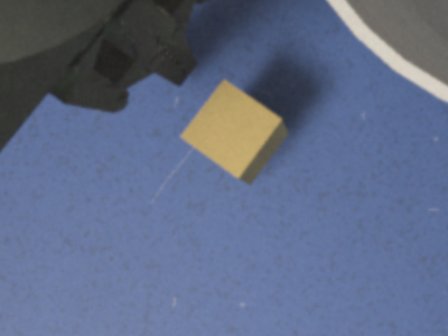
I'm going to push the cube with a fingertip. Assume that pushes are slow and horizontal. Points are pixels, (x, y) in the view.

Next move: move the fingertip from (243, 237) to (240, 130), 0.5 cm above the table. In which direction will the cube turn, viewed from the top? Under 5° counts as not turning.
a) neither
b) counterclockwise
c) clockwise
b
